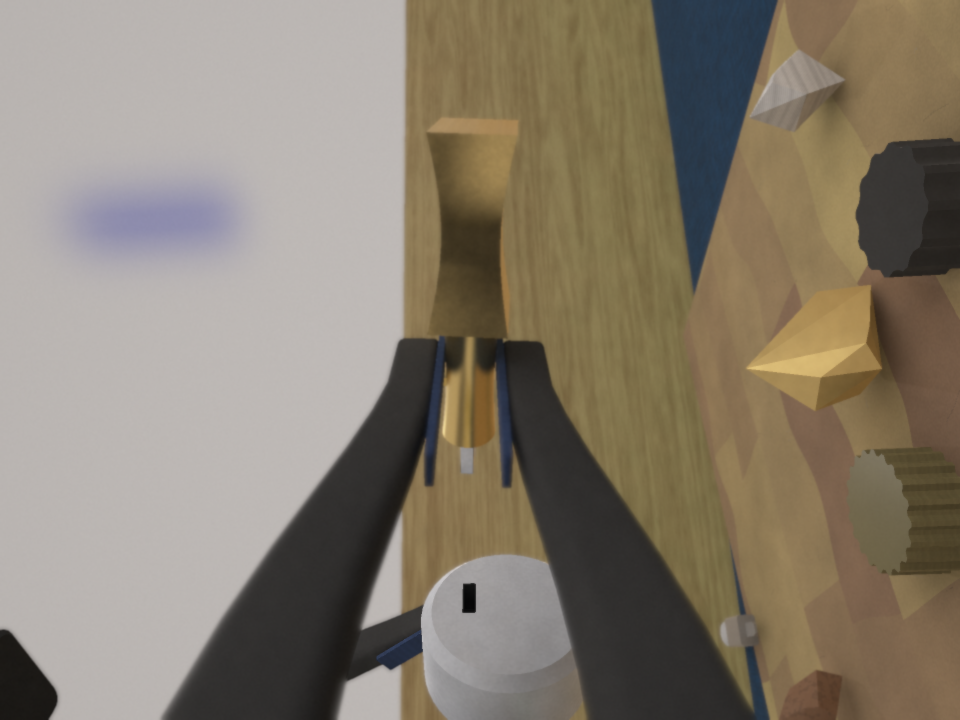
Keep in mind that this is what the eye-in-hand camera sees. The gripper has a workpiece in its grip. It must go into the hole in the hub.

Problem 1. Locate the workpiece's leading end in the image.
(468, 463)

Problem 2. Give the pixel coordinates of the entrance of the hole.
(469, 597)

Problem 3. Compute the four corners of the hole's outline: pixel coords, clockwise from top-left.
(462, 583), (475, 583), (475, 612), (462, 613)

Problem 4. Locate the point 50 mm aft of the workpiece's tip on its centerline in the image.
(474, 213)

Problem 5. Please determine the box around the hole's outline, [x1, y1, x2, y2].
[462, 583, 475, 613]

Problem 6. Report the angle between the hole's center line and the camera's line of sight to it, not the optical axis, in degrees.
43.3°

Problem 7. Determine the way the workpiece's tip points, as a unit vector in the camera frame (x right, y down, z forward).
[-0.03, 0.91, 0.42]

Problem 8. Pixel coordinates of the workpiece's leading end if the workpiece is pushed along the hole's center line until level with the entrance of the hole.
(470, 570)

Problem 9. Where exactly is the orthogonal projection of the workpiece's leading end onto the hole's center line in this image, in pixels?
(466, 487)

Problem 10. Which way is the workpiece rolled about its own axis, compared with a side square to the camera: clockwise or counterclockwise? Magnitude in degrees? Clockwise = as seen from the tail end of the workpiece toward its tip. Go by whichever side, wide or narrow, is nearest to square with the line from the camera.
clockwise, 3.2°

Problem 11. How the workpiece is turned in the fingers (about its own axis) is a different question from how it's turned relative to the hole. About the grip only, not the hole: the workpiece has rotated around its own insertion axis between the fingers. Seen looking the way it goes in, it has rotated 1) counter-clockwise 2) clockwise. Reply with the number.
2

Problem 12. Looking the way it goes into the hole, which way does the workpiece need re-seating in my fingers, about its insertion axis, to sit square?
Counterclockwise

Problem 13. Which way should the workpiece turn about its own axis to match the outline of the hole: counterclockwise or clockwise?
counterclockwise

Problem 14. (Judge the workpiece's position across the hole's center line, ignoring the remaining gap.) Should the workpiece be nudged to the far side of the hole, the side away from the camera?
No

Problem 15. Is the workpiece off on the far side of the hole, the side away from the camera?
Yes

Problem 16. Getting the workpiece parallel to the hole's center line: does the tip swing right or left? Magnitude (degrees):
right, 2.3°

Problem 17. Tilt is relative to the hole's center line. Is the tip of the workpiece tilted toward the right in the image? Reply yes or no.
no

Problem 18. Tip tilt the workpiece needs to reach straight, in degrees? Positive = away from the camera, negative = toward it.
+2.8°

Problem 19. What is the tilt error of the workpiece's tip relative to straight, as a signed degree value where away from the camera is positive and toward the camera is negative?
-2.8°
